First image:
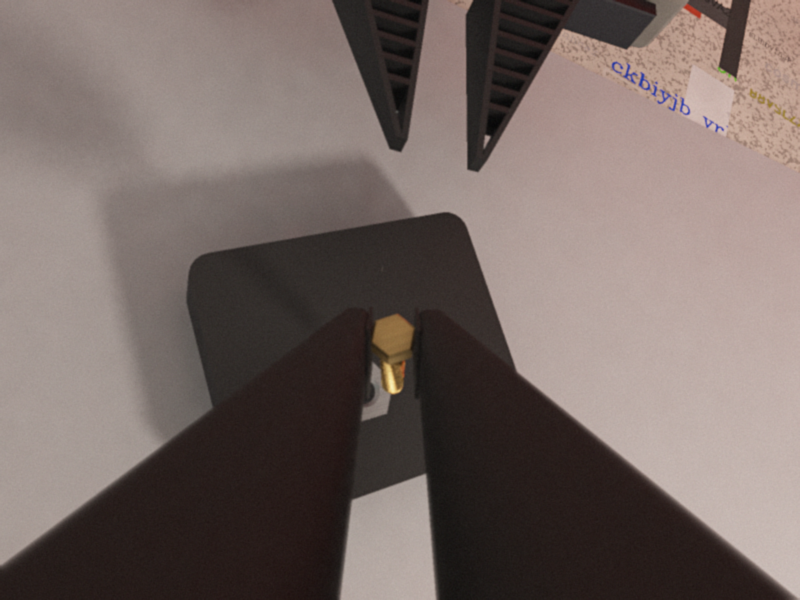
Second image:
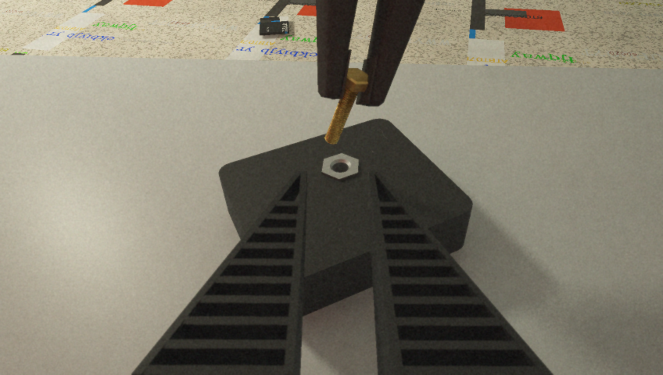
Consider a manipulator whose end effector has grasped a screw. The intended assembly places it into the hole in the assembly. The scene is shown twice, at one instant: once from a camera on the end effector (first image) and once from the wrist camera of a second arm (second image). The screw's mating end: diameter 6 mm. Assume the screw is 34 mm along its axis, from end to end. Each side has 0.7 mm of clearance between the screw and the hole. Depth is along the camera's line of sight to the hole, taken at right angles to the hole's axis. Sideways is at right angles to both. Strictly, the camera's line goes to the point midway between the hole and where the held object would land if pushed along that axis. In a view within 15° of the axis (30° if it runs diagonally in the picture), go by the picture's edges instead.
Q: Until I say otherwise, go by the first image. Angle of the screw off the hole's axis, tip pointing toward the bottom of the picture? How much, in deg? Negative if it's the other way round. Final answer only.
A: +16
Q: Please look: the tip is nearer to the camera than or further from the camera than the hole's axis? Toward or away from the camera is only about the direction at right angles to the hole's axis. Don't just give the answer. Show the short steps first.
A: The first image: tip at (392, 383), hole at (363, 390)
The second image: tip at (331, 139), hole at (340, 165)
Let g be the gap along the axis, d the offset away from the first image's camera, and s the offset downward in the first image
s ≈ 1.9 mm
In the first image it looks 7.4 mm out along the axis: 0.32 g + 0.95 d - 0.02 s = 7.4
In the second image it looks 11.2 mm out along the axis: 0.78 g - 0.38 d + 0.5 s = 11.2
Solving: g = 14.6 mm, d = 2.9 mm
Answer: Further
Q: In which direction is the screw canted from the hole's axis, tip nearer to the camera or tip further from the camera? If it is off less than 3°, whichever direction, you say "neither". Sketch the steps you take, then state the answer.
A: Tip at (392, 383)
30 mm back along its center line: (392, 341)
If it were straight, that would be at (435, 360)
The difference has a component of 25.3 px nearer to the camera
At about 4.13 px/mm, that's 25.3 / 4.13 = 6.1 mm
Its tail end leans asin(6.1 / 30) = 12° that way, so its tip points further from the camera
Answer: Further
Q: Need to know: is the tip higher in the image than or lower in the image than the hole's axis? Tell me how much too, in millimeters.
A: Lower, 1.9 mm
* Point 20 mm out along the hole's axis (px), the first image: (385, 378)
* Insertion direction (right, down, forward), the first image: [-0.33, 0.29, 0.90]
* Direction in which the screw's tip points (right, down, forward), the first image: [-0.02, 0.43, 0.90]
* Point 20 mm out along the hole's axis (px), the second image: (339, 128)
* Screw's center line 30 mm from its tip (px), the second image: (354, 82)
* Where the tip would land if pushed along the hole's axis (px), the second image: (332, 166)
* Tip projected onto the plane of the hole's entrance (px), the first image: (375, 391)
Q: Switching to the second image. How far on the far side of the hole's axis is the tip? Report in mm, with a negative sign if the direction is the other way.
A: -0.2
